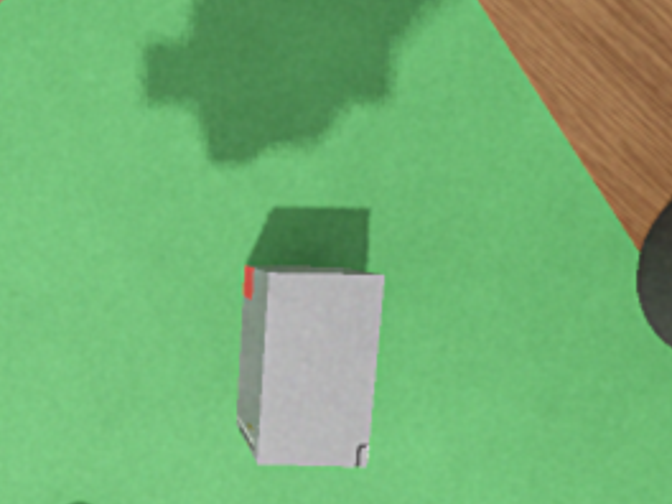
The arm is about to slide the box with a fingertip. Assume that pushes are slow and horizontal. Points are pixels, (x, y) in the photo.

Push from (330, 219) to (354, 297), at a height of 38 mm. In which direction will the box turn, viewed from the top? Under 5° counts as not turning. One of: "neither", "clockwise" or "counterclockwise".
clockwise

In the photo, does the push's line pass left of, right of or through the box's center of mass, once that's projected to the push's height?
Right of it

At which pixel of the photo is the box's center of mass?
(301, 358)

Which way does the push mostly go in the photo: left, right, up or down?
down
